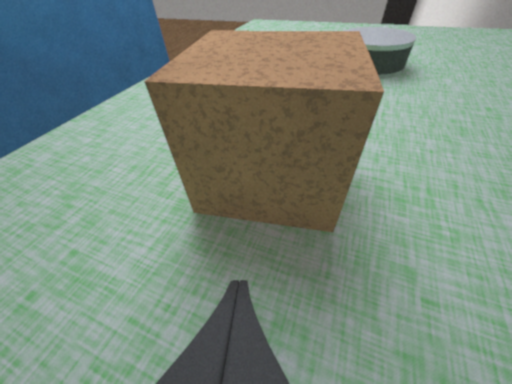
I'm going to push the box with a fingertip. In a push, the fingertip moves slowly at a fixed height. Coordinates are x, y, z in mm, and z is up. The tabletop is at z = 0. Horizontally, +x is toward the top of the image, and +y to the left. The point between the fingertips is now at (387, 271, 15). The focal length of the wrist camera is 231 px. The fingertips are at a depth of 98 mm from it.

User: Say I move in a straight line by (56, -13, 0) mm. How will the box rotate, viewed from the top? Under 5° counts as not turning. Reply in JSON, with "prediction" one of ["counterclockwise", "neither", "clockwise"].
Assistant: {"prediction": "neither"}
